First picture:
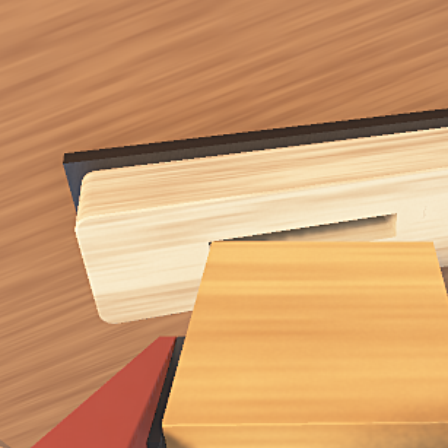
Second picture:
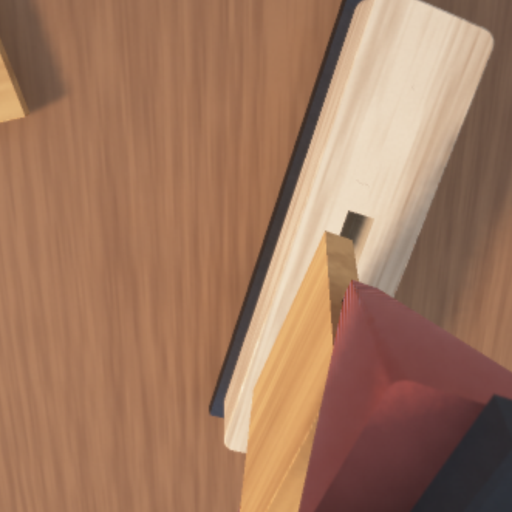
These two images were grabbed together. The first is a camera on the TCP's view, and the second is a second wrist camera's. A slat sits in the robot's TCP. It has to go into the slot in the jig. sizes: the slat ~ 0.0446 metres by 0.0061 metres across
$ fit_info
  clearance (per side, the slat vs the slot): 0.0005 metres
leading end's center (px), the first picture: (323, 253)
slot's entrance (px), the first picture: (306, 239)
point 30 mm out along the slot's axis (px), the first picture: (337, 321)
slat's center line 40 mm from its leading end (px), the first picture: (322, 401)
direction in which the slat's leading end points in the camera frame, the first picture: [-0.03, -0.51, 0.86]
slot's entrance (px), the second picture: (330, 297)
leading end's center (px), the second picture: (299, 319)
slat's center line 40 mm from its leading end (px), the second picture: (297, 457)
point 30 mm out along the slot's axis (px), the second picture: (353, 346)
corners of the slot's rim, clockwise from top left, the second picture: (348, 210), (374, 218), (314, 377), (290, 371)
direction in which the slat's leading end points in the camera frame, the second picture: [-0.03, -0.51, 0.86]
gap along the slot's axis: 21.1 mm
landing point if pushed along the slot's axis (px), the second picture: (290, 288)
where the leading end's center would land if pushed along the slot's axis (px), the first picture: (302, 200)
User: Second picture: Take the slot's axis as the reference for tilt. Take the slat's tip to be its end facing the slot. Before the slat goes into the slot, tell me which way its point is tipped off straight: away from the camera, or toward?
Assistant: Toward
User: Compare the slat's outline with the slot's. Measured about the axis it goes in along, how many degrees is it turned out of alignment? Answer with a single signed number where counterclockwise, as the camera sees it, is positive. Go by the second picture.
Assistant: -2 degrees
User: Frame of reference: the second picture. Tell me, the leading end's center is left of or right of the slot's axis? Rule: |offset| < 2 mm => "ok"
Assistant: left
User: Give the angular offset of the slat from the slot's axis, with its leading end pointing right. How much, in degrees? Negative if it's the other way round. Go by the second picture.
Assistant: 10
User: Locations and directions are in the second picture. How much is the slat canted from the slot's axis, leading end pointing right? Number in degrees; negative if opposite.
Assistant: 10
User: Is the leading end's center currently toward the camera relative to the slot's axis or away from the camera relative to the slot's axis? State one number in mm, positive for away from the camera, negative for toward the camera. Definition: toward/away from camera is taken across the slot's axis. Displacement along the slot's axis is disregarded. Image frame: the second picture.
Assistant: -6.4
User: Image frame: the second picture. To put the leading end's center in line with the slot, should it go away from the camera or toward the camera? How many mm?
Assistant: away, 6.4 mm
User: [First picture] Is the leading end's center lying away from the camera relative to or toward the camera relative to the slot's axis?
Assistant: toward
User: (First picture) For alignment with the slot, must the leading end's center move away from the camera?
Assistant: yes
